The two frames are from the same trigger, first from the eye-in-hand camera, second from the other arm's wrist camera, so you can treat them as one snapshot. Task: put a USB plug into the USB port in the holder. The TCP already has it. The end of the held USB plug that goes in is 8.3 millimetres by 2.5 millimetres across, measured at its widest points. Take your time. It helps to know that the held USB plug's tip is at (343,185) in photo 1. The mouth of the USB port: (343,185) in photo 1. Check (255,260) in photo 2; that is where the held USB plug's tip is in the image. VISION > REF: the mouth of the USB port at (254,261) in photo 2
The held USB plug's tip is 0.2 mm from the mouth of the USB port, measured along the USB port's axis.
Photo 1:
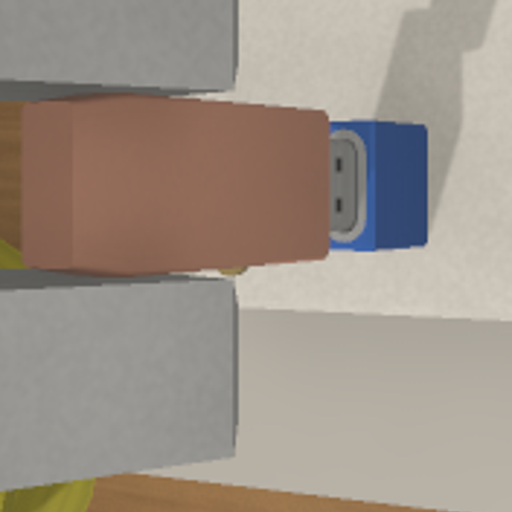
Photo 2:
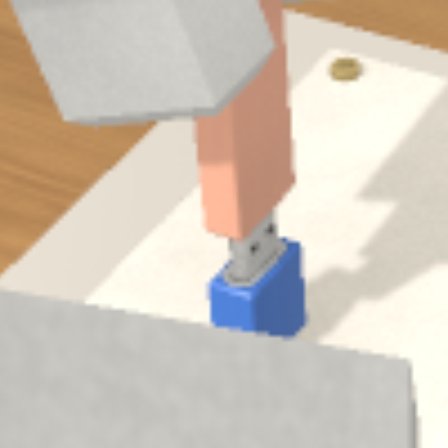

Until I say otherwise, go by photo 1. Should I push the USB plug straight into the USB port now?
Yes. It's lined up and straight, so guide it straight in.
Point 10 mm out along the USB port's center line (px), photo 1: (289,185)
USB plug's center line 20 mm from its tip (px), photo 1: (226,185)
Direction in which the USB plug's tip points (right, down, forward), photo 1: [0.51, 0.00, 0.86]
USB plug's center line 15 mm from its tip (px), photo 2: (245,147)
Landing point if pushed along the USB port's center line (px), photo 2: (255,261)
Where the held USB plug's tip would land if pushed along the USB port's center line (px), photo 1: (344,185)
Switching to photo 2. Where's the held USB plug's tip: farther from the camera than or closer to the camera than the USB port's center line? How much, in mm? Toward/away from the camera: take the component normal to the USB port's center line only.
0.0 mm
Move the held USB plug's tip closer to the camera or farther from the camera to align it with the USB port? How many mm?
0.0 mm
